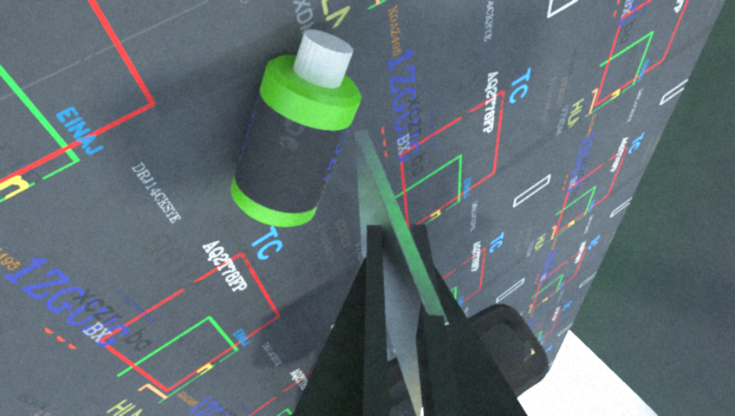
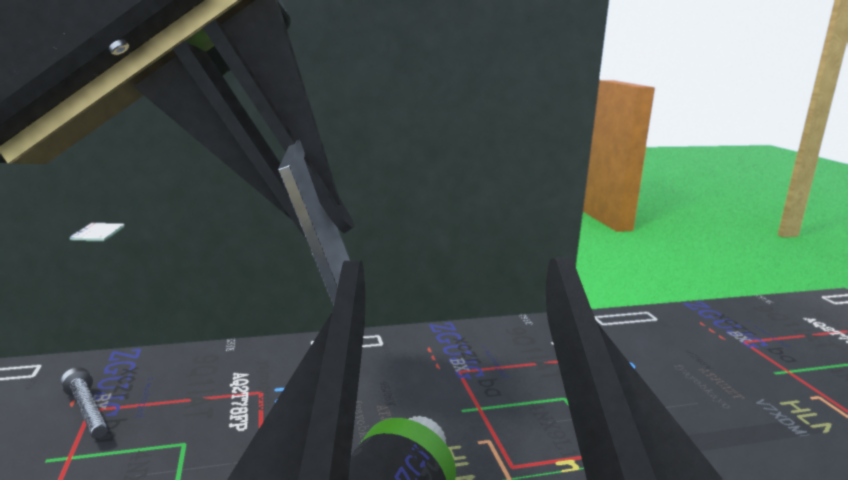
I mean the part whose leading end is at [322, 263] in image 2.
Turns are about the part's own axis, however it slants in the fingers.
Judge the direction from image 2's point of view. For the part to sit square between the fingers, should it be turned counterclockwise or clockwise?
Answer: counterclockwise
